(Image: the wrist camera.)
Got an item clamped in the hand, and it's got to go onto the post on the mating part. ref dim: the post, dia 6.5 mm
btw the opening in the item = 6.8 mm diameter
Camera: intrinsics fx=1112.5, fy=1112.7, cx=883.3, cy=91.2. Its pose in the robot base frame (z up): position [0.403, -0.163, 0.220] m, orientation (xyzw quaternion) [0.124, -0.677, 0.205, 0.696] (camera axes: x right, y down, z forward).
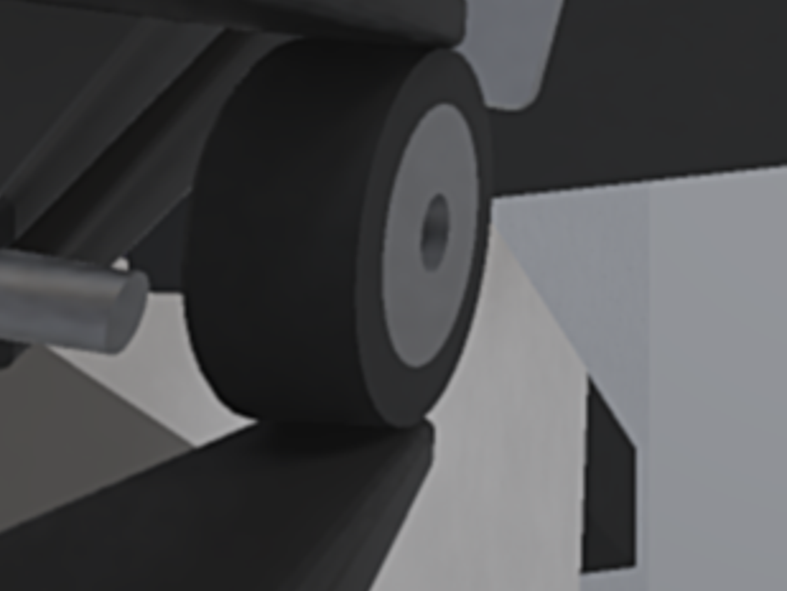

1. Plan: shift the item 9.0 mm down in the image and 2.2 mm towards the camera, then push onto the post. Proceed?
Not yet. Swing the item's tail end 6° down in the image and 10° away from the camera, pivoting on its leading end. Then make that move, and slide it straight on.

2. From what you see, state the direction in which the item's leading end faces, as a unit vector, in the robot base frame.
[0.08, -0.15, -0.99]

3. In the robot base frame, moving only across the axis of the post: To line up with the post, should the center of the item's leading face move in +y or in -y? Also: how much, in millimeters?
9.0 mm +y

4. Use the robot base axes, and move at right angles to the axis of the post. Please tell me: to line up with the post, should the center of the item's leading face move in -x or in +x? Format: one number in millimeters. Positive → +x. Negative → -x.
0.2

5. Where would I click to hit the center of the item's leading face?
(284, 224)

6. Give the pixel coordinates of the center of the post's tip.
(127, 313)

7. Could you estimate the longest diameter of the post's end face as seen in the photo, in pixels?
88

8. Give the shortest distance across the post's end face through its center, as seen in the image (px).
32

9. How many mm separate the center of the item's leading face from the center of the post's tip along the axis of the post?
8.5 mm

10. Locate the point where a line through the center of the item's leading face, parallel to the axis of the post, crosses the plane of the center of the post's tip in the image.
(174, 204)

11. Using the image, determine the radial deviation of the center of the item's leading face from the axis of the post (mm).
9.2
